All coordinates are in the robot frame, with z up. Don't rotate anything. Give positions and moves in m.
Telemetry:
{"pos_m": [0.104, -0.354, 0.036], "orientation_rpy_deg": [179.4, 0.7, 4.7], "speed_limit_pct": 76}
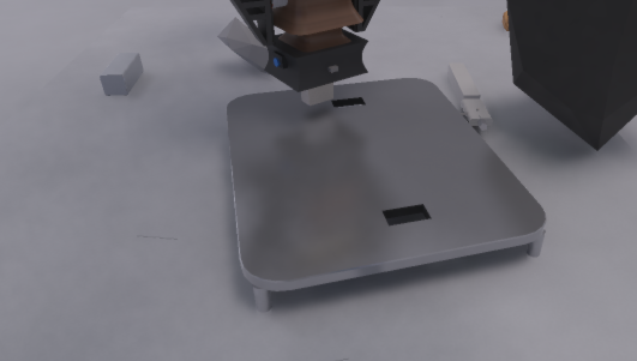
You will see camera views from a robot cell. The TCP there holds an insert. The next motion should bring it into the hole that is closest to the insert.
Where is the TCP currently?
[0.104, -0.354, 0.036]

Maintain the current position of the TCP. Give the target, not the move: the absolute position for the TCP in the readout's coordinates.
[0.104, -0.354, 0.036]
